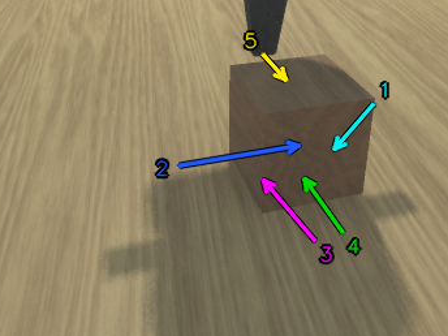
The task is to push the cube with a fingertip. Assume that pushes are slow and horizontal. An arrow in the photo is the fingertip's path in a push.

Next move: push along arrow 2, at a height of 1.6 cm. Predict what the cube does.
It slides along with almost no turn.
